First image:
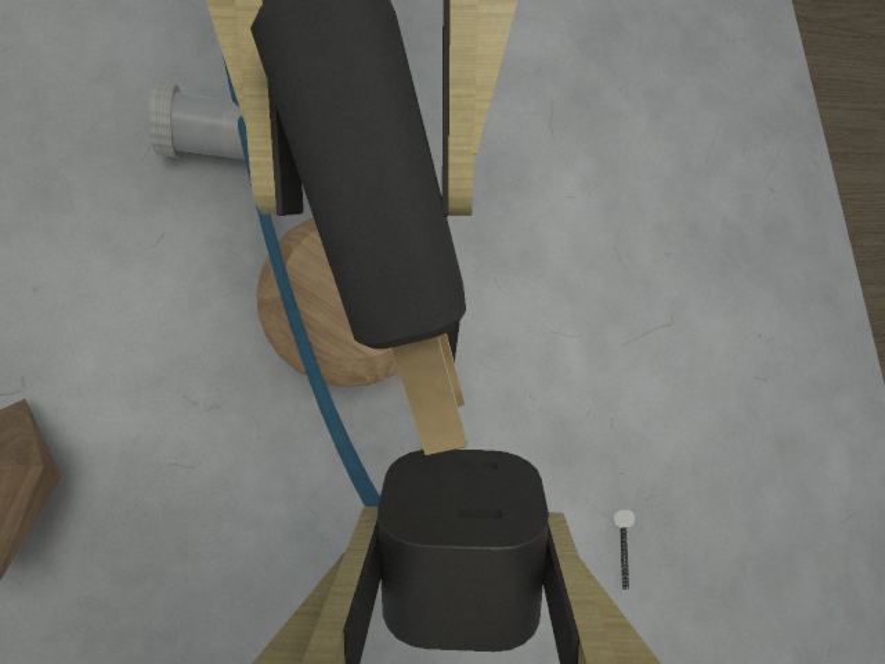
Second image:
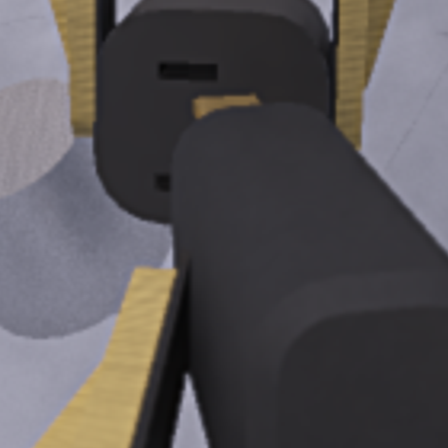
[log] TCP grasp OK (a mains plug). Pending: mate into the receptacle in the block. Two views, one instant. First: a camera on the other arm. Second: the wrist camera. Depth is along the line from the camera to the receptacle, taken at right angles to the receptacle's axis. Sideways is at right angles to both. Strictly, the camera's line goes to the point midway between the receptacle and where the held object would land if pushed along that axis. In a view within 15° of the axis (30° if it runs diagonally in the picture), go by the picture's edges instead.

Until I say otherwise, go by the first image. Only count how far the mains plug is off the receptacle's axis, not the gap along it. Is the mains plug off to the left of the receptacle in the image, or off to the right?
It's off to the left.
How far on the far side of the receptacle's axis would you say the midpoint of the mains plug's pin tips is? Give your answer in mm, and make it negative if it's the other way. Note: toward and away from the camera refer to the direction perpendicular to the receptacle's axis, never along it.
0
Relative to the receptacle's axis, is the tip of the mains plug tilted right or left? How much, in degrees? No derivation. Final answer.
right, 14.3°
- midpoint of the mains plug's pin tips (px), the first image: x=446, y=427
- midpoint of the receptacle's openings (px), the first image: x=479, y=487
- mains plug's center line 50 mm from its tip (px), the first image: x=350, y=91
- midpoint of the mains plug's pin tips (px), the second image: x=224, y=163
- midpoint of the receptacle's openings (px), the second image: x=186, y=127
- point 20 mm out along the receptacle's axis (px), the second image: x=160, y=185
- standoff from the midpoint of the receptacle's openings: 11 mm
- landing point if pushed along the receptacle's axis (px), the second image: x=233, y=133
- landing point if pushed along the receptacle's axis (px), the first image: x=446, y=485
